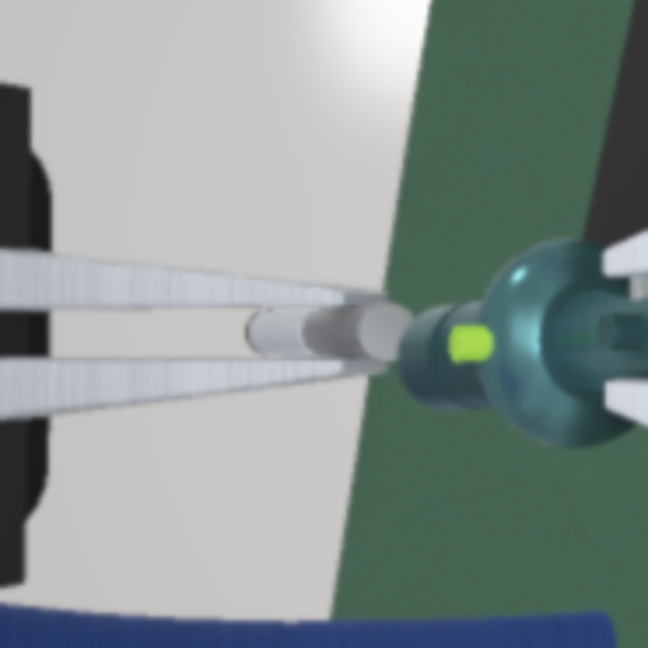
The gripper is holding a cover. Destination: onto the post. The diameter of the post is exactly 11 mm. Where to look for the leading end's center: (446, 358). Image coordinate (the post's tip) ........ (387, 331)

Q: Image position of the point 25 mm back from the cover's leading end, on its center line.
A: (501, 351)
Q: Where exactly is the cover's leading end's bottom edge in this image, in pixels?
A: (446, 409)
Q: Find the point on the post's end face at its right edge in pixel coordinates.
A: (416, 331)
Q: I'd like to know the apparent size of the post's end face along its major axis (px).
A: 58
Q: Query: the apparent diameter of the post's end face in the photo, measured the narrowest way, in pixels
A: 57
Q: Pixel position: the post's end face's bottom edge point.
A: (387, 360)
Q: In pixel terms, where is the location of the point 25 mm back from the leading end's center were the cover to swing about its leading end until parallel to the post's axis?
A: (491, 360)
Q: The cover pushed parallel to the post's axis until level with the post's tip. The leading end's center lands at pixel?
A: (395, 355)
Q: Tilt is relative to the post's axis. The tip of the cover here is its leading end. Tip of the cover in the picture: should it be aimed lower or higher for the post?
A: higher
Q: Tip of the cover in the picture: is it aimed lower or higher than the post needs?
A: lower
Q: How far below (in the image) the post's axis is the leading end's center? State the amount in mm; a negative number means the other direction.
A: 4
